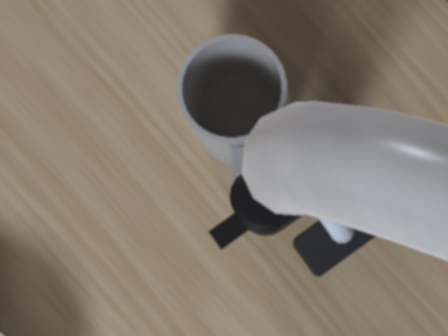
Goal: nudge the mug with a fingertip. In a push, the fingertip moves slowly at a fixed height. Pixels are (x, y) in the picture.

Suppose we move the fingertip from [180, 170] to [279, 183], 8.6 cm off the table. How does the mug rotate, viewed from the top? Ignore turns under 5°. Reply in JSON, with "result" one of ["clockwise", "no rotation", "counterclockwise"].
{"result": "counterclockwise"}
